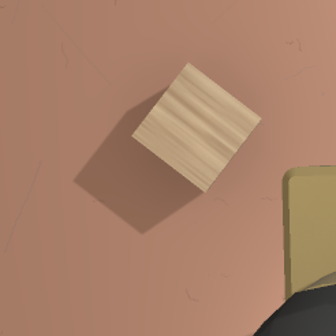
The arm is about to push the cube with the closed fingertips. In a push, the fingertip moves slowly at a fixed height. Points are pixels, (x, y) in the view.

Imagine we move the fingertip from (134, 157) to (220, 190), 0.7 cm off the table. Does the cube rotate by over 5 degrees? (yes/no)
yes
